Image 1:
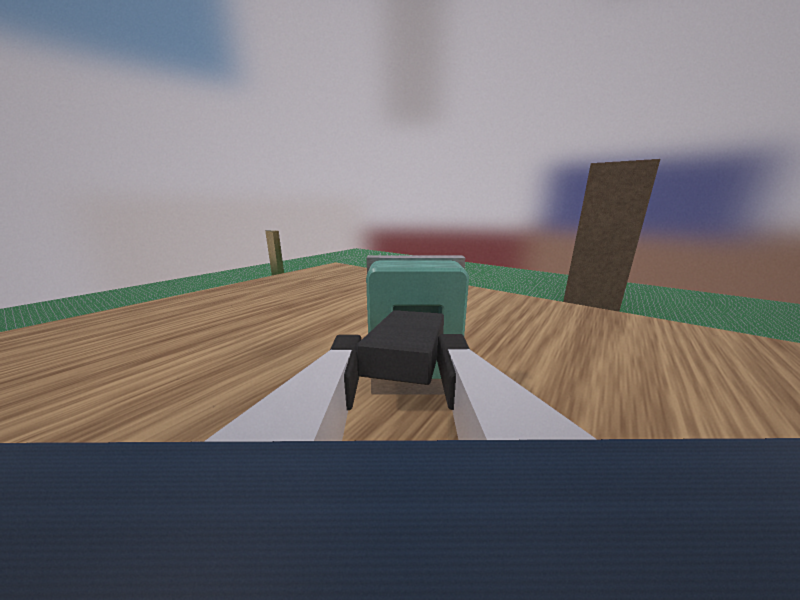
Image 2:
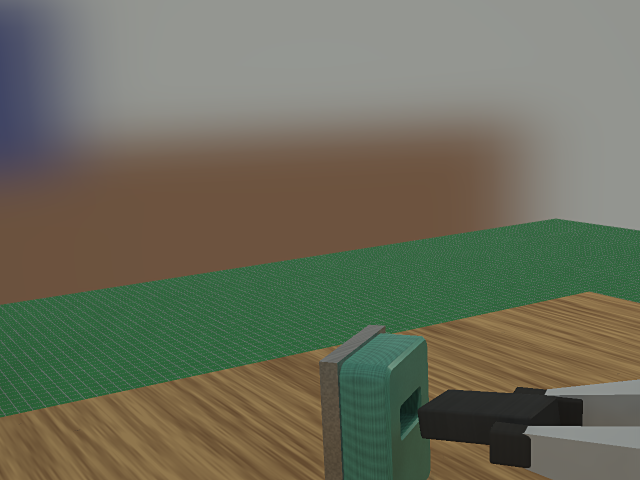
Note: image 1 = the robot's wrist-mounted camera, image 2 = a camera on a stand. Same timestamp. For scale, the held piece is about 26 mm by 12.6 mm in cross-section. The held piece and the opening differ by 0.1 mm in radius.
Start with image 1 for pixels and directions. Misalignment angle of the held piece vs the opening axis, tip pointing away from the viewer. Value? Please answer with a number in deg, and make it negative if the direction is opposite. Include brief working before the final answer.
Tip at (417, 323)
30 mm back along its center line: (404, 344)
If it were straight, that would be at (422, 354)
The difference has a component of 10.3 px toward the viewer
At about 2.24 px/mm, that's 10.3 / 2.24 = 4.6 mm
Its rear end leans asin(4.6 / 30) = 9° that way, so its tip points away from the viewer
Final answer: 9

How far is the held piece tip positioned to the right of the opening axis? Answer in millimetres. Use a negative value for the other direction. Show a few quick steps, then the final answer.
Tip at (417, 323), opening at (417, 317)
Gap along the axis ≈ 10.1 mm
Pushed straight in, it lands at (416, 316)
Its miss has a component of 0.7 px to the left
Scale that way ≈ 1.88 px/mm
Offset = 0.7 / 1.88 = 0.4 mm
Final answer: -0.4

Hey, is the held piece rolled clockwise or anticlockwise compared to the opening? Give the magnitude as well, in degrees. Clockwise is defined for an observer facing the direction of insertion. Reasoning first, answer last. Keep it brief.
Across its tip, its midline runs from (394, 321) to (441, 325)
Matched to the opening, that would run from (394, 321) to (441, 325)
So it's rolled about 0°
Final answer: 0°

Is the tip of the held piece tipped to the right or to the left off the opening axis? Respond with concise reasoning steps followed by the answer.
Tip at (417, 323)
30 mm back along its center line: (404, 344)
If it were straight, that would be at (422, 354)
The difference has a component of 16.1 px to the left
At about 2.52 px/mm, that's 16.1 / 2.52 = 6.4 mm
Its rear end leans asin(6.4 / 30) = 12° that way, so its tip points to the right
Final answer: right
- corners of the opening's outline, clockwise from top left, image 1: (392, 306), (442, 306), (441, 328), (392, 328)
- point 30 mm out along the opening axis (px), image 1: (421, 344)
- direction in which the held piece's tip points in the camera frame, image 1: [0.23, -0.20, 0.95]
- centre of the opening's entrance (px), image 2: (411, 412)
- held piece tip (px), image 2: (434, 413)
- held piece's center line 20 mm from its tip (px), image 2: (477, 416)
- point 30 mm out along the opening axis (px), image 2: (482, 420)
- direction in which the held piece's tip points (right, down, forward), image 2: [-0.78, 0.05, 0.62]
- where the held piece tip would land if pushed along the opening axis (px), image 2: (410, 410)
